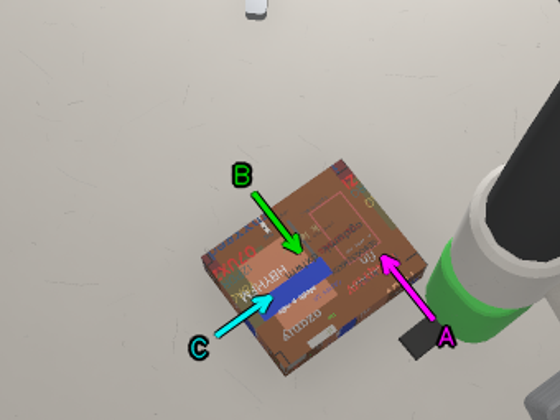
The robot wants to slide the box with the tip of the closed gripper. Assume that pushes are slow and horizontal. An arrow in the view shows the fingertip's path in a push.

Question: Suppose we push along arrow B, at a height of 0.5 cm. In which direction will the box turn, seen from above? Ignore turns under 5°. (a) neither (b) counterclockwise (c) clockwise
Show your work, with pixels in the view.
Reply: The push goes from [254, 194] to [298, 250].
In the view, it goes mostly down.
The center of mass is at [313, 267].
The push's line passes through the center of mass.
Pushing down, through the center of mass, slides it with almost no turn.
Answer: a
